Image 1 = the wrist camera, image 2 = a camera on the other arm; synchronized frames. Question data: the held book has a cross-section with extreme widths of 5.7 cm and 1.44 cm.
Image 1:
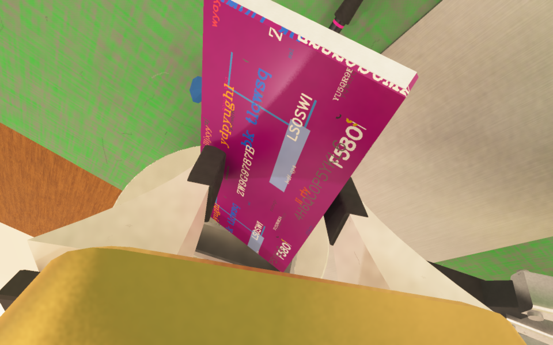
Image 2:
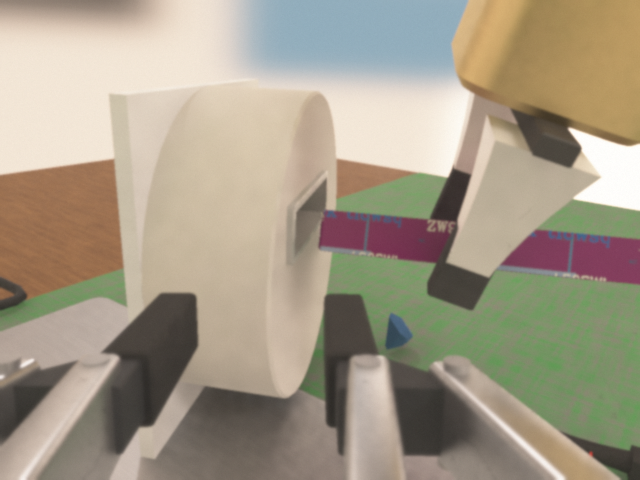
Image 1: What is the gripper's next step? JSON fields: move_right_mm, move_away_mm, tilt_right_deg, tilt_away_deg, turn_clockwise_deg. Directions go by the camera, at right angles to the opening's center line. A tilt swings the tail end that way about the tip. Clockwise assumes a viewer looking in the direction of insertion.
{"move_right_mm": -0.6, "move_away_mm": -8.2, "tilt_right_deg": 0, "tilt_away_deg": 0, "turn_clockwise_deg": -21}
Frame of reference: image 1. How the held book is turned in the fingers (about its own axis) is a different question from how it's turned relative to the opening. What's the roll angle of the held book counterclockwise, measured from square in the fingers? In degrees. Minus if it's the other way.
-30
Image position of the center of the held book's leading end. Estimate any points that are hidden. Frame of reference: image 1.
[247, 230]
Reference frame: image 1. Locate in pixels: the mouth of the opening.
[240, 250]
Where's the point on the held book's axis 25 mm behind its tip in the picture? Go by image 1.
[254, 206]
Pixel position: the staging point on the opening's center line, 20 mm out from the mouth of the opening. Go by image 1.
[245, 233]
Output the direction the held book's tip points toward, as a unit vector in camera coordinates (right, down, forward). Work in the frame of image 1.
[-0.23, 0.64, 0.73]
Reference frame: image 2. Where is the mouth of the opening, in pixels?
[312, 212]
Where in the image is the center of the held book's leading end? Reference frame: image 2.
[331, 234]
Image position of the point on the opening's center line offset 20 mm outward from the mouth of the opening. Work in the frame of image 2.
[362, 217]
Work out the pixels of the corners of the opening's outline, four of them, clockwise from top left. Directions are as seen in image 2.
[327, 176], [325, 212], [294, 257], [295, 212]
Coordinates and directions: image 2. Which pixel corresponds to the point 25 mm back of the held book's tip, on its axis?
[393, 240]
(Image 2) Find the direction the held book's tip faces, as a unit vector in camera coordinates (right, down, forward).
[-0.98, -0.10, 0.17]
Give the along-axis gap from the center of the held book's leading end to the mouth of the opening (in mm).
8 mm
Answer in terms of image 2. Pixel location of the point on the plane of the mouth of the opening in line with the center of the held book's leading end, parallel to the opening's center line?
[311, 232]
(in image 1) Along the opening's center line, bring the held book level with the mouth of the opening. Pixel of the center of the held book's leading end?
[245, 237]
